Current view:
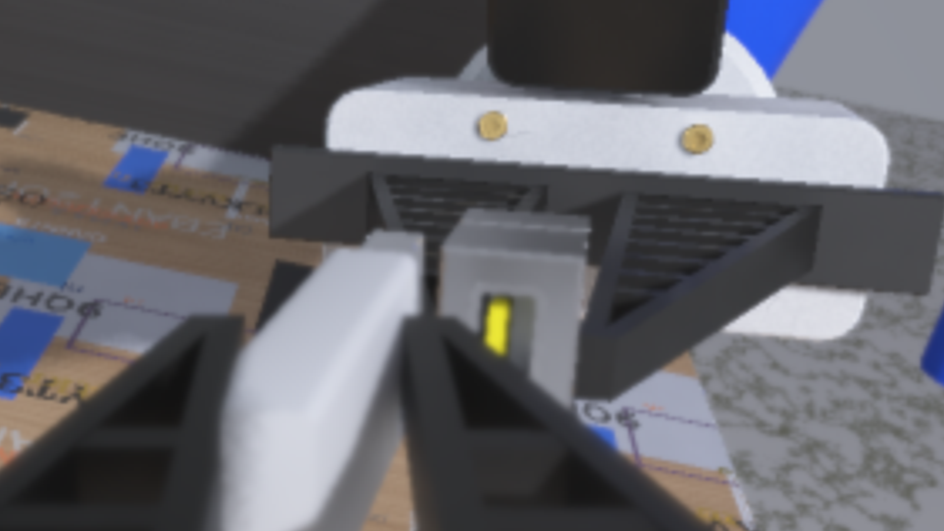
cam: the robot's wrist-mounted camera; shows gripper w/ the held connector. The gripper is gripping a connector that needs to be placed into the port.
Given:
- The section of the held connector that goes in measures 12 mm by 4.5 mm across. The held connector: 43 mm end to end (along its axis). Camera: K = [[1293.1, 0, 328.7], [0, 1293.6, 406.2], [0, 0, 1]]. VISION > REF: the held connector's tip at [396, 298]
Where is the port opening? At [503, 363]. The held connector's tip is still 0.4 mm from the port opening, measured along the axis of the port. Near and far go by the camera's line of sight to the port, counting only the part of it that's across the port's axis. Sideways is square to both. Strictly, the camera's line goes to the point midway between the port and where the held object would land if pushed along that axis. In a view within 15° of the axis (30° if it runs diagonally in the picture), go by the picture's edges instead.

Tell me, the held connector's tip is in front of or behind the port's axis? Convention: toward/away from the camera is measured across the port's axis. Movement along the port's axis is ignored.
in front

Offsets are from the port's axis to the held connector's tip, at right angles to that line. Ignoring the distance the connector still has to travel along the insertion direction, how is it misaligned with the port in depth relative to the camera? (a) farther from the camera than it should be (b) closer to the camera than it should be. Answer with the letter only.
b

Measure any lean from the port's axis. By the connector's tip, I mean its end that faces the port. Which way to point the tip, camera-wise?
Away from the camera.
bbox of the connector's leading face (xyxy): [369, 229, 424, 365]
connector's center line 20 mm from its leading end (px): [350, 371]
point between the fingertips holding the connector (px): [323, 357]
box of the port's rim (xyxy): [470, 292, 537, 432]
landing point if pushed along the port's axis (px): [397, 297]
